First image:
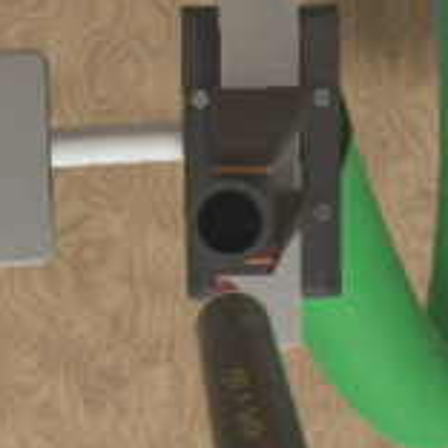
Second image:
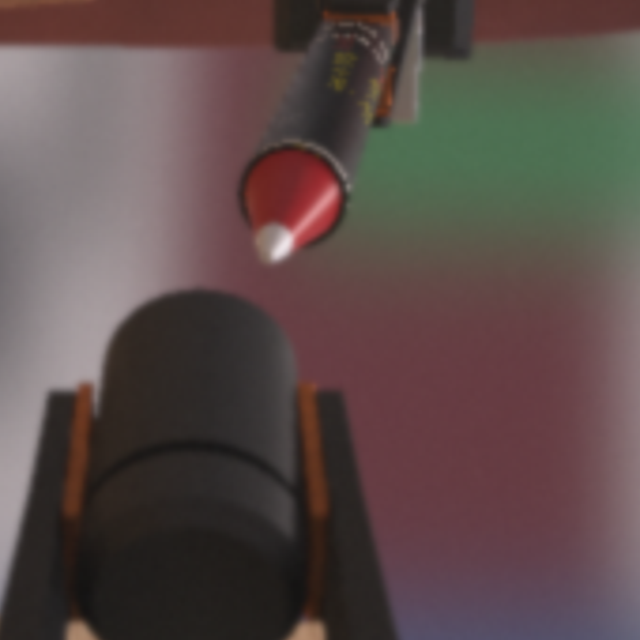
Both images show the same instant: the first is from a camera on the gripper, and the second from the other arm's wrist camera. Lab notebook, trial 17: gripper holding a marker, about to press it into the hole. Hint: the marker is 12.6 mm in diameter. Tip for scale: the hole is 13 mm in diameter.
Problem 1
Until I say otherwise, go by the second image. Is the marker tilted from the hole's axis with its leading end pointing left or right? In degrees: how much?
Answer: 9 deg left
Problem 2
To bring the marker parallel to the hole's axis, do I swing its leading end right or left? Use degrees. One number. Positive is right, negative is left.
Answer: 9
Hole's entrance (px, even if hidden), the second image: [199, 373]
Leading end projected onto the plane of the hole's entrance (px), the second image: [271, 371]
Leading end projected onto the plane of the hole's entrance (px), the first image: [228, 254]
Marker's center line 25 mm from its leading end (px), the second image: [296, 186]
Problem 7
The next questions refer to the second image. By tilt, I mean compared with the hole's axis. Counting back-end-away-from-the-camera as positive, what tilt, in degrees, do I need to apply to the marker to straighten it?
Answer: -8 degrees
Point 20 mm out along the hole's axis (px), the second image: [203, 270]
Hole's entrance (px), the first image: [229, 222]
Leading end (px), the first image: [222, 278]
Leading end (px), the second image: [267, 258]
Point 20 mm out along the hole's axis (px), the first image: [223, 241]
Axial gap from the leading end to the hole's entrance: 22.1 mm
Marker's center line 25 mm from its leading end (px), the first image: [234, 335]
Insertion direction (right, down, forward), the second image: [-0.02, 0.35, -0.94]
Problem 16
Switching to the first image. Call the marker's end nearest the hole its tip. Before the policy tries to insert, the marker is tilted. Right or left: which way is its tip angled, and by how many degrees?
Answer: Left, 8 degrees
